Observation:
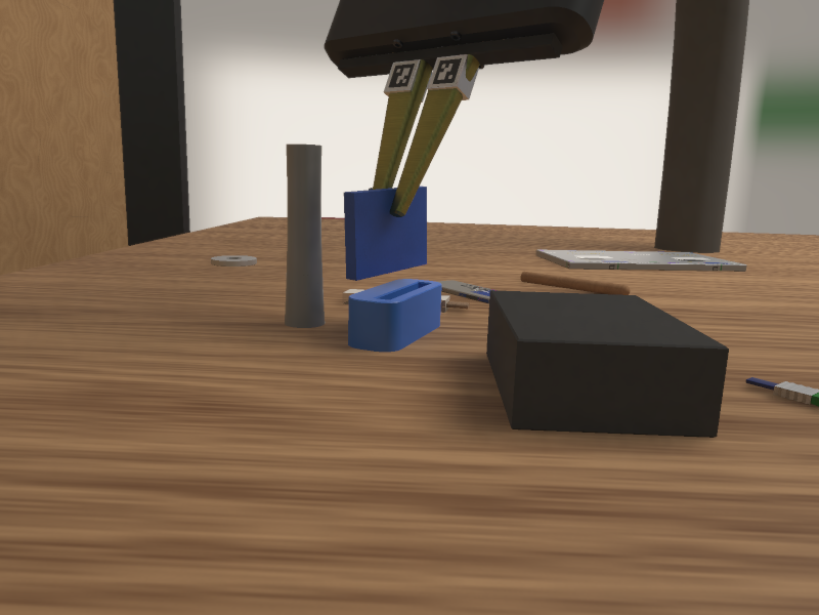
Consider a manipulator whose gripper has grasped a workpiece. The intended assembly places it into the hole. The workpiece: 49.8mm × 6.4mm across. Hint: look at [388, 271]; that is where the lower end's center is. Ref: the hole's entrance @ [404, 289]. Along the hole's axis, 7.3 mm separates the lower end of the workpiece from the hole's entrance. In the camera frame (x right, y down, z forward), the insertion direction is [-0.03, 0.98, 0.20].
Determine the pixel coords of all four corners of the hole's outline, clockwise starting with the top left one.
[374, 298], [418, 281], [431, 282], [388, 299]

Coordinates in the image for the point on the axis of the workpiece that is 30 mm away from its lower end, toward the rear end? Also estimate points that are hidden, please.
[387, 207]

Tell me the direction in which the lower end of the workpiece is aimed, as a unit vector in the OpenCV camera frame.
[0.00, 0.97, 0.25]

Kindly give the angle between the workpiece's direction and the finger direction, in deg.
28.3 deg

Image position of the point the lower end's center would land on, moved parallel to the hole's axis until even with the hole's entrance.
[388, 286]

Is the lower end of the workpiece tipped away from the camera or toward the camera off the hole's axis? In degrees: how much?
away, 2.8 deg

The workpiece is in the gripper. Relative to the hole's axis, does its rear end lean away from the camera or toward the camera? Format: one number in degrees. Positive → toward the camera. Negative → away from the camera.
+2.8

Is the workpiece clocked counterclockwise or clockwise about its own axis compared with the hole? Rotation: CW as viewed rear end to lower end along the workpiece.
clockwise

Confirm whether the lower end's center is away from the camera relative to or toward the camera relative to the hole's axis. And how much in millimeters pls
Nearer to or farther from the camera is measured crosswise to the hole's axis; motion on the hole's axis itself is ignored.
Unclear from this view: somewhere between 5.0 mm away and 17.0 mm away. I'd look again from closer, or from another side.
